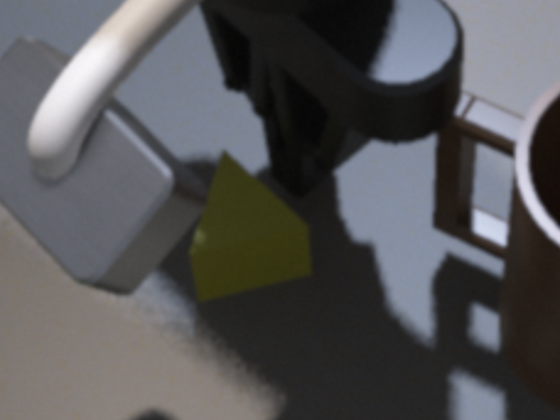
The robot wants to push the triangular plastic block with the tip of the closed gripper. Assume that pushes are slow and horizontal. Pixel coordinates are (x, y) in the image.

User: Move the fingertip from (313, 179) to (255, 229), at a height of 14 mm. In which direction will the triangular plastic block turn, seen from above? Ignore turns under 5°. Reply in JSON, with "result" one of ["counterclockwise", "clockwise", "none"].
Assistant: {"result": "none"}
